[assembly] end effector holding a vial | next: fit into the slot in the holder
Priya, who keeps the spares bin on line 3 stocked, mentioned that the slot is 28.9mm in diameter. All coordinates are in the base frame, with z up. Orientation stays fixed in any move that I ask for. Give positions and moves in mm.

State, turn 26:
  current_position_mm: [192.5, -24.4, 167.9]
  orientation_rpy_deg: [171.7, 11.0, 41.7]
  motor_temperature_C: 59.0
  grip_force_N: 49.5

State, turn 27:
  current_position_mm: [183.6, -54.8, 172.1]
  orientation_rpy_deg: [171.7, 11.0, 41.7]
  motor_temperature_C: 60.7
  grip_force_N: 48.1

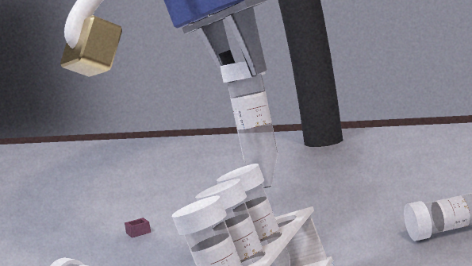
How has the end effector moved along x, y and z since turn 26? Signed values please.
[-8.9, -30.4, 4.2]
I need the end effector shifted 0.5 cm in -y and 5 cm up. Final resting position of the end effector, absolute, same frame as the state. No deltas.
[183.6, -59.8, 222.1]
